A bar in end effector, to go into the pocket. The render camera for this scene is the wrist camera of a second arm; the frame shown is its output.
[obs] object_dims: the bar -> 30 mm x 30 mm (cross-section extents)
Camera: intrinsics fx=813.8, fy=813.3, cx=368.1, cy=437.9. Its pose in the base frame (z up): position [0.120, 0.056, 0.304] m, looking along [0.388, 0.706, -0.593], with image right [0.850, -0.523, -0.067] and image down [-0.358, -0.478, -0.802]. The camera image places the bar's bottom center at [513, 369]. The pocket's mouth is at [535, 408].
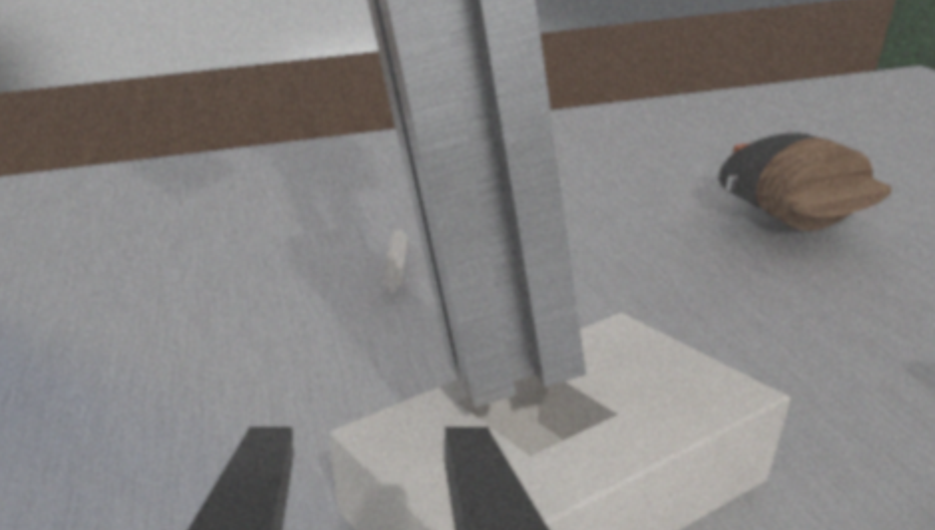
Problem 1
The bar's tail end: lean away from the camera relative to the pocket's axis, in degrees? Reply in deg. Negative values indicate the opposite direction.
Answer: 6
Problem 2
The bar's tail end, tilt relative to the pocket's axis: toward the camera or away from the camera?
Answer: Away
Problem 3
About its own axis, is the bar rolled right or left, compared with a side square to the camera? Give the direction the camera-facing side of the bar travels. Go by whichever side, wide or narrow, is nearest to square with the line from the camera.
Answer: Right
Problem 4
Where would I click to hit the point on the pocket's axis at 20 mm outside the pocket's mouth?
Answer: [540, 344]
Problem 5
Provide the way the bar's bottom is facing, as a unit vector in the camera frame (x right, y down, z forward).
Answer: [0.25, 0.85, 0.47]
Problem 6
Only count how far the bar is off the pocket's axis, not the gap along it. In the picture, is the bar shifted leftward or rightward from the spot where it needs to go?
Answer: It's shifted leftward.
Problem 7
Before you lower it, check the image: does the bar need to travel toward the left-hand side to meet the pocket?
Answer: No
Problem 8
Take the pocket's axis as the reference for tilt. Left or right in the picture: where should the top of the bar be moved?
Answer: Right
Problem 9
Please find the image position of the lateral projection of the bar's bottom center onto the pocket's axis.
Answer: [537, 384]
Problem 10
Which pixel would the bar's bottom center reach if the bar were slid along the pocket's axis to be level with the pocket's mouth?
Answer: [512, 393]
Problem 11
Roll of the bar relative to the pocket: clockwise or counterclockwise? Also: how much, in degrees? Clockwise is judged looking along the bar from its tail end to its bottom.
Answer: Clockwise, 22 degrees
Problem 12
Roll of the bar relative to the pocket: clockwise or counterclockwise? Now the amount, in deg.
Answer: Clockwise, 22 degrees
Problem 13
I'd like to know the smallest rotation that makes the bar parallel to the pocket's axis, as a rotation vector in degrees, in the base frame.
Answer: [12, 5, 0]
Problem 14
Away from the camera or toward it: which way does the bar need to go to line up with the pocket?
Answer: toward
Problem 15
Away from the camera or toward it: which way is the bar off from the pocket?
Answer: away
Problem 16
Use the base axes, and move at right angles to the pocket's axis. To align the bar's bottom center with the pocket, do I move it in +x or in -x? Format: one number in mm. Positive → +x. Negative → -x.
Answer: 0.2
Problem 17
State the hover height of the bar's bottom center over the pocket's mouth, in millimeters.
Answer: 7.7 mm
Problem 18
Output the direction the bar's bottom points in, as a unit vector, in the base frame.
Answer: [0.09, -0.21, -0.97]
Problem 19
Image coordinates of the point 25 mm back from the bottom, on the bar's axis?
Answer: [497, 284]
